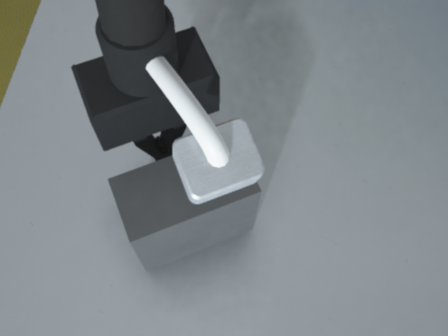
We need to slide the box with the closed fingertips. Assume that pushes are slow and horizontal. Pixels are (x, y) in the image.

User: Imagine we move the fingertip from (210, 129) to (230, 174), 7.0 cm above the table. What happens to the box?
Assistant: It slides, and turns clockwise by about 25° (seen from above).
